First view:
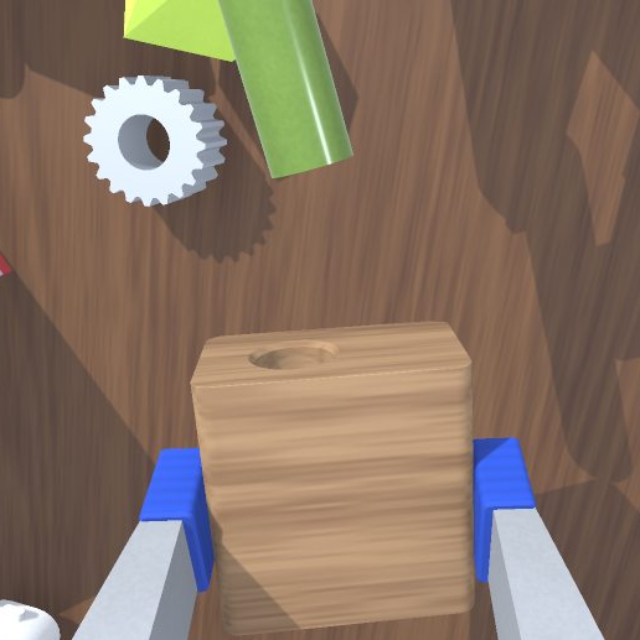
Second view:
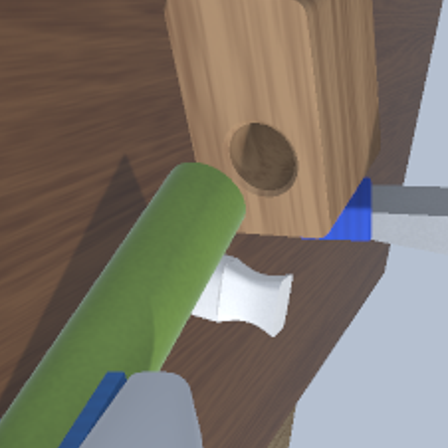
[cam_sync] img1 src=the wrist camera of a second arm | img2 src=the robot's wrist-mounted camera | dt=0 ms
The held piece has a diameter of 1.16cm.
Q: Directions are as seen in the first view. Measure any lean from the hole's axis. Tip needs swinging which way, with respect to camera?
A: Away from the camera.
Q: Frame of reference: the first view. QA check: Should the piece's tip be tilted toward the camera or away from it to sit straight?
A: The tip should be tilted 1.8° away from the camera.
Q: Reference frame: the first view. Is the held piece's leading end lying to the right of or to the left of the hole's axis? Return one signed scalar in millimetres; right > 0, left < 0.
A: 4.8
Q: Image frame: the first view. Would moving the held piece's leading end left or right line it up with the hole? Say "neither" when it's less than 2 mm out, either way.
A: Left
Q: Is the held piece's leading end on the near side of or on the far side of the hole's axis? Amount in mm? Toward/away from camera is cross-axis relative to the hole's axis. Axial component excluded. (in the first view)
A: 2.7 mm to the near side
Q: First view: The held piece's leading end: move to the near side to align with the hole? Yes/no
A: No
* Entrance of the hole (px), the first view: (294, 354)
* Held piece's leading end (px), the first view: (312, 166)
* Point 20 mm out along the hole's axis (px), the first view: (282, 222)
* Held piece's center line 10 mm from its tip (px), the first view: (291, 92)
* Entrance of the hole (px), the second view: (260, 159)
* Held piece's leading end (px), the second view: (206, 197)
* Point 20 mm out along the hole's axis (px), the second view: (216, 206)
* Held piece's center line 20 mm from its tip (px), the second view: (150, 289)
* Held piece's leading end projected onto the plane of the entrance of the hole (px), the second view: (270, 132)
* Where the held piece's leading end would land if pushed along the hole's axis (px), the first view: (326, 357)
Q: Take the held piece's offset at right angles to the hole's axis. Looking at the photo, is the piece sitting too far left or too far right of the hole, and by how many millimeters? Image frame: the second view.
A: Too far right, 2.6 mm
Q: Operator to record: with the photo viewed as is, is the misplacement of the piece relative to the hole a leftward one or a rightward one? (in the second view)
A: Rightward
